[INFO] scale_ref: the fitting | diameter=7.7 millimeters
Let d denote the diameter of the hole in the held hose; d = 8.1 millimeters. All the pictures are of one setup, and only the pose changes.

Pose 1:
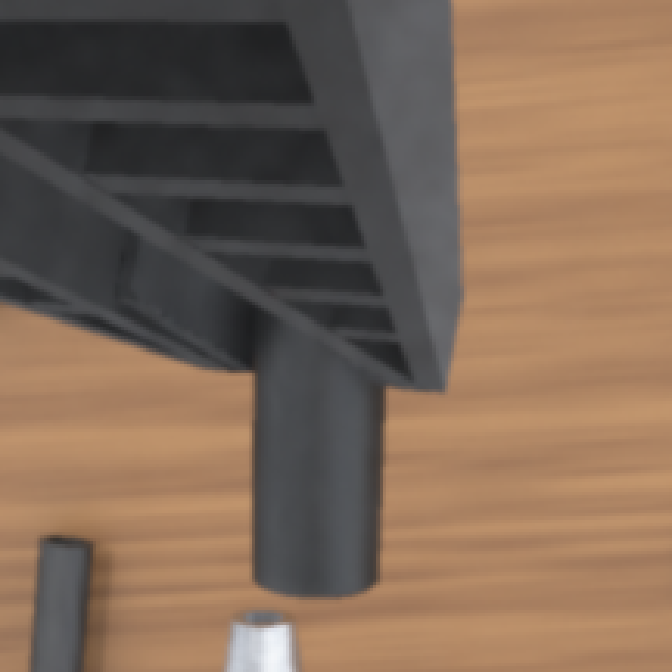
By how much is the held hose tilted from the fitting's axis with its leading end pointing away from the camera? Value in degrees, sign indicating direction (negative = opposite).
0
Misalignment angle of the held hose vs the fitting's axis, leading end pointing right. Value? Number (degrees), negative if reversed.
0
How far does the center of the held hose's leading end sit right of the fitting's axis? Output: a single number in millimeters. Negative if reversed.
4.9

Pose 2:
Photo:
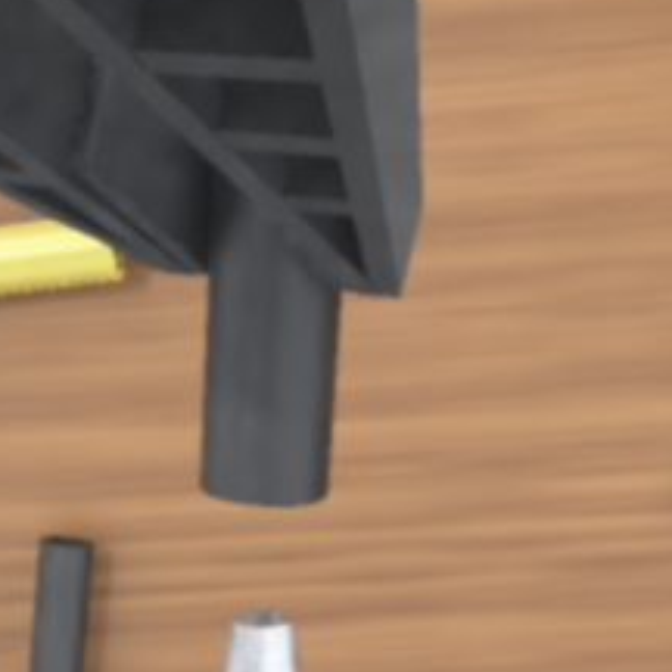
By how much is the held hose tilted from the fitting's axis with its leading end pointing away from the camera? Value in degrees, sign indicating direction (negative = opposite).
-2
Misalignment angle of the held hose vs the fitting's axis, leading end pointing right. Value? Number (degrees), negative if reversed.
-3
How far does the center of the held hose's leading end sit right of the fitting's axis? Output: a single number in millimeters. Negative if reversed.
0.1
